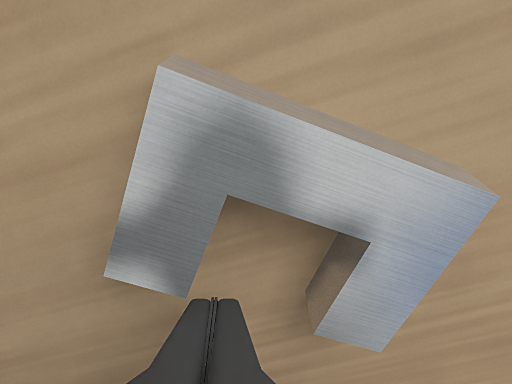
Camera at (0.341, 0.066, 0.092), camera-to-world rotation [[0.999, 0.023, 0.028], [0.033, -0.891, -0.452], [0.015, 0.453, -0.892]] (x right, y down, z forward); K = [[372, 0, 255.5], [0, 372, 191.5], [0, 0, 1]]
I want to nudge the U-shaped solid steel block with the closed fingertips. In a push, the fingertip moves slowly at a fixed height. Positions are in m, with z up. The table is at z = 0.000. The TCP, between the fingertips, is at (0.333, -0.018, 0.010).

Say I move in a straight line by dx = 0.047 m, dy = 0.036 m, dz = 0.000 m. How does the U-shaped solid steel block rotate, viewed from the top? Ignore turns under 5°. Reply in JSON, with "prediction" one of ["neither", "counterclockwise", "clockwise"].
{"prediction": "counterclockwise"}

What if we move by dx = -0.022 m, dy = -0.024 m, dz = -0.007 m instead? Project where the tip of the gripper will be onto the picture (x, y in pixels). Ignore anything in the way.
(152, 352)
